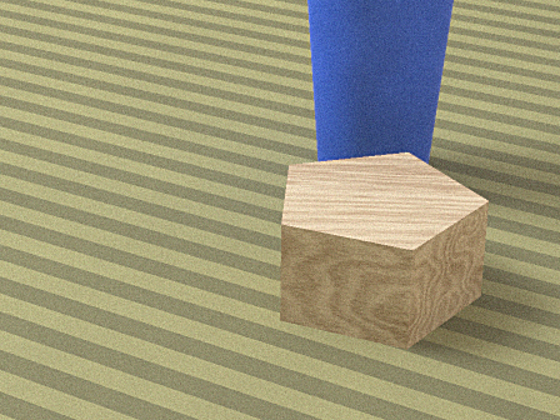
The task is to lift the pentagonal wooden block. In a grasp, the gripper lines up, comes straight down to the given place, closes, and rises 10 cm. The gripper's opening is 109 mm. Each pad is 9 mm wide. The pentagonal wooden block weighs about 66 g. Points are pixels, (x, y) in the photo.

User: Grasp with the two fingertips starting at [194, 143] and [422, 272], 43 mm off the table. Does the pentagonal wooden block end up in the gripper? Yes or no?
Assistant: No
